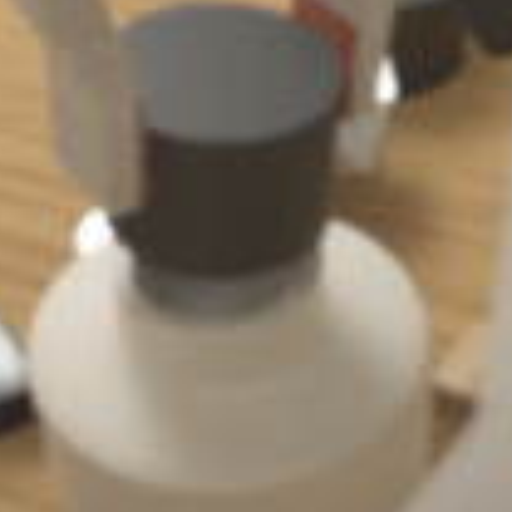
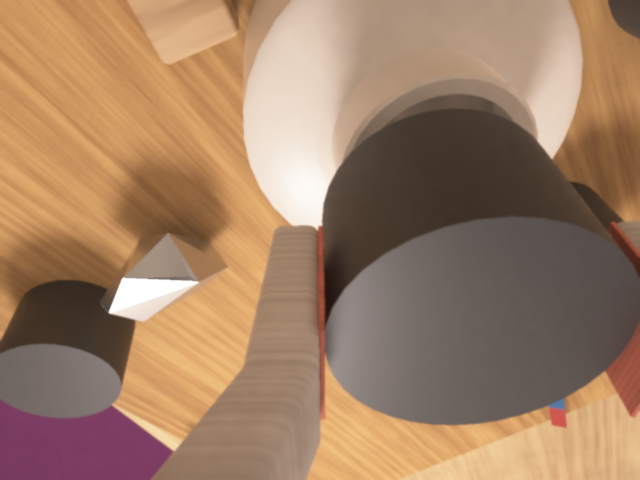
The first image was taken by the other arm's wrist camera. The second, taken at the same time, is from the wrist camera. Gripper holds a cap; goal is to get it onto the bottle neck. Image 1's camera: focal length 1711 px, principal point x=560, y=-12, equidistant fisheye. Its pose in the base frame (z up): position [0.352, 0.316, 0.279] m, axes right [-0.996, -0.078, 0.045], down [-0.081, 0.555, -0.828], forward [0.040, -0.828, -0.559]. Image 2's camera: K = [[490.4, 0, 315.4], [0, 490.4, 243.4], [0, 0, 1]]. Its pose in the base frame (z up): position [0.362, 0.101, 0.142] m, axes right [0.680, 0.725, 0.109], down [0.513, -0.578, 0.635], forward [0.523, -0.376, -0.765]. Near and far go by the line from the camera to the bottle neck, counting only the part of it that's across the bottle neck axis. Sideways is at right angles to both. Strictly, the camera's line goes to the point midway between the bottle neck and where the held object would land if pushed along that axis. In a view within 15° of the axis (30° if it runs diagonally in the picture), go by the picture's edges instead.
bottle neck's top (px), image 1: x=217, y=258
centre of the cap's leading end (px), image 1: x=216, y=204
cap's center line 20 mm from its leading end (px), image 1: x=218, y=116
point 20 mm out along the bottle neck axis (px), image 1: x=207, y=177
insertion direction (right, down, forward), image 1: [-0.04, 0.83, 0.56]
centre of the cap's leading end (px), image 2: x=435, y=216
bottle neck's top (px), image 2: x=439, y=173
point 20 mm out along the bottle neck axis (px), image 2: x=475, y=234
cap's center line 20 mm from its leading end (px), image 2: x=460, y=289
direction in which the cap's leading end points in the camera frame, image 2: [0.00, -0.63, 0.78]
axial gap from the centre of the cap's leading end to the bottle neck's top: 9.4 mm
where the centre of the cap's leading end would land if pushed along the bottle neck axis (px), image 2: x=422, y=189
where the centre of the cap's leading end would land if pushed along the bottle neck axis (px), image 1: x=220, y=241
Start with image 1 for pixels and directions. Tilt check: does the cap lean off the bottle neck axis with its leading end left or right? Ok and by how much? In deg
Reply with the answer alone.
6° left
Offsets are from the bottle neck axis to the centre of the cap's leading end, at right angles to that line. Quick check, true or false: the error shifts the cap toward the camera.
False
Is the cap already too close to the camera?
No
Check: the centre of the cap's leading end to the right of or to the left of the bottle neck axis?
right
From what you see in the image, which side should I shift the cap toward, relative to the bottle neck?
The left
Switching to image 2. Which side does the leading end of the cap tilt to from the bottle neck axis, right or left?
right
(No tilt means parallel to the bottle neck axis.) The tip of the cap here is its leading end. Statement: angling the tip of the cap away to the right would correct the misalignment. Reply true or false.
false
